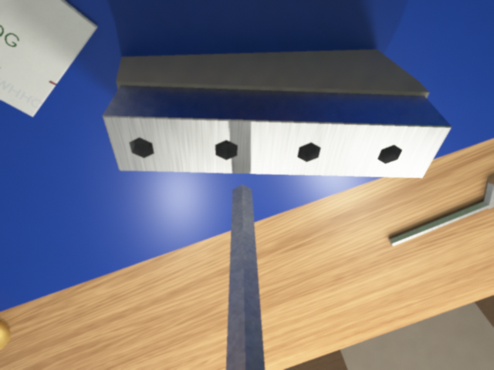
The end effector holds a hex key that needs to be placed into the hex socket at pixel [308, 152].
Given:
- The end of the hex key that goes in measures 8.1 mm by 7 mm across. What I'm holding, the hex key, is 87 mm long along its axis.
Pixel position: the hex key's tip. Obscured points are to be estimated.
[242, 193]

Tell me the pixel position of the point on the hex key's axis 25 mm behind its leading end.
[242, 235]

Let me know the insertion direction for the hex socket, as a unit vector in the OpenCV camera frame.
[-0.02, -0.69, 0.73]

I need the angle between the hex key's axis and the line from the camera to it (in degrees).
30°

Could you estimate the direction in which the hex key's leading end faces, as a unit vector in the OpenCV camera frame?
[-0.02, -0.47, 0.88]

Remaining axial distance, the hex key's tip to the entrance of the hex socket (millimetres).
5.5 mm

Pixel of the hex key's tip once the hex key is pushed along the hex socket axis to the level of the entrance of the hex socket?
[242, 183]

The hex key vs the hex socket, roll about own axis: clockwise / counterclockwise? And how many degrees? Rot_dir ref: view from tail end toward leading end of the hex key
Counterclockwise, 3°

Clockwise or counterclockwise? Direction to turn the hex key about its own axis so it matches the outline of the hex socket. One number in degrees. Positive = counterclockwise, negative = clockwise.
-3

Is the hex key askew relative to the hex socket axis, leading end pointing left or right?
Left

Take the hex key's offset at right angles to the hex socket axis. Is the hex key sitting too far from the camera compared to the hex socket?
Yes

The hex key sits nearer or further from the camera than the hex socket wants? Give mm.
Further, 10.6 mm.

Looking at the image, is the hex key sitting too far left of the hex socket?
Yes

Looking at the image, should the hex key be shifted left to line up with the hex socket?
No

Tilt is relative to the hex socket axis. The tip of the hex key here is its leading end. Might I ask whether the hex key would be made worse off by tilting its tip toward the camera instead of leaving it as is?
No

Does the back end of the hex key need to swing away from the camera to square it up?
Yes
